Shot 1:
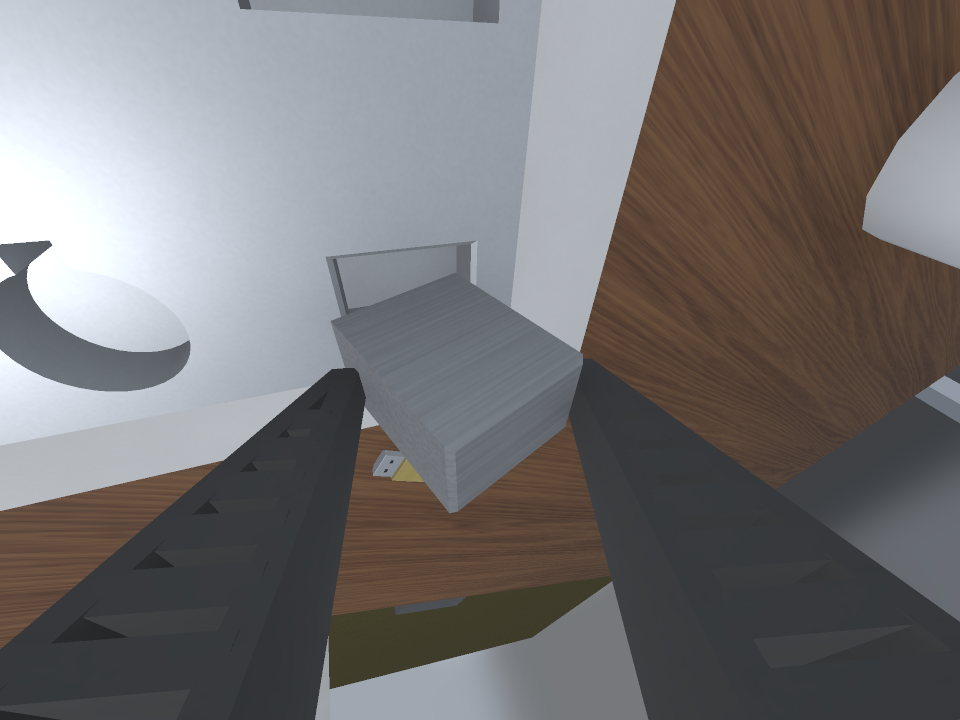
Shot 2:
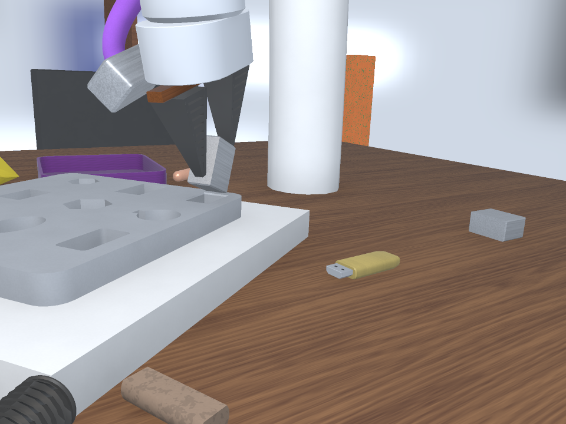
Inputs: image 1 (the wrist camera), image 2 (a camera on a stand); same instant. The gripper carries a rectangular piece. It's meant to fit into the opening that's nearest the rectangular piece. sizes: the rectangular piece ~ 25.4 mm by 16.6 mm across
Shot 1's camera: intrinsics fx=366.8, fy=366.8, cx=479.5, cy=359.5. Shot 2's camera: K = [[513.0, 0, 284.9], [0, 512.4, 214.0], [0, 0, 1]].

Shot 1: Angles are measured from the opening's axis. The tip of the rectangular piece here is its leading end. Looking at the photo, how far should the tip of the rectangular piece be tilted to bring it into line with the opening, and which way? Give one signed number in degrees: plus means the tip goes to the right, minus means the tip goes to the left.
21°

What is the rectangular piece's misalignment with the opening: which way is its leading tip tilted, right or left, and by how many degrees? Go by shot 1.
Left, 21 degrees

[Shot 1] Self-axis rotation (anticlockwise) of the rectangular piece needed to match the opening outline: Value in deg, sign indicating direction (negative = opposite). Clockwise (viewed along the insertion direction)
-1

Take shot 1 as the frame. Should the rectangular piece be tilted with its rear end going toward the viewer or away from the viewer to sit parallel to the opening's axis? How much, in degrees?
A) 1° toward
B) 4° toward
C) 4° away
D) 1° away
B

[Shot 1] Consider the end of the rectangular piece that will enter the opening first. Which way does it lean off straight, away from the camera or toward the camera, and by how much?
Toward the camera, 4°

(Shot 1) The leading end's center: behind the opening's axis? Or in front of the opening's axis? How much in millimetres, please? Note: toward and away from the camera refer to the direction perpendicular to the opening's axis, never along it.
Behind, 3 mm

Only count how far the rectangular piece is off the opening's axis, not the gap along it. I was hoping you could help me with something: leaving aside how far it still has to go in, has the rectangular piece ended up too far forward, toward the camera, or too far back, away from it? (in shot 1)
back

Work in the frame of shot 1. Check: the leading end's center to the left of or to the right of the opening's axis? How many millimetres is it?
Left, 4 mm
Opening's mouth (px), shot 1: [410, 294]
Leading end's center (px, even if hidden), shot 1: [401, 329]
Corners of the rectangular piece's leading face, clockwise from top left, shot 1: [334, 320], [449, 276], [451, 335], [353, 383]
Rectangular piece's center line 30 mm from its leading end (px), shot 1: [507, 424]
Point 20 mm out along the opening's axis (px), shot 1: [432, 354]
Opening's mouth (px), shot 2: [205, 197]
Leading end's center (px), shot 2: [207, 188]
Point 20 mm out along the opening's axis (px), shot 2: [205, 168]
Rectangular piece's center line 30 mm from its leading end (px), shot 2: [216, 144]
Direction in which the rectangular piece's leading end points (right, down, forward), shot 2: [-0.18, 0.98, -0.10]
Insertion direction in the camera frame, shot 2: [-0.04, 0.97, 0.25]
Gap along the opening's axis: 7 mm
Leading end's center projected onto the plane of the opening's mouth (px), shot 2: [207, 199]
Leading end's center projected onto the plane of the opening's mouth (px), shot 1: [396, 309]

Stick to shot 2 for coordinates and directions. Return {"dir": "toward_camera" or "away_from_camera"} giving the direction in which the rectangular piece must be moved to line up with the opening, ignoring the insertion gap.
{"dir": "away_from_camera"}

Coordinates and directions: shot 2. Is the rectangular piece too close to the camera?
Yes.
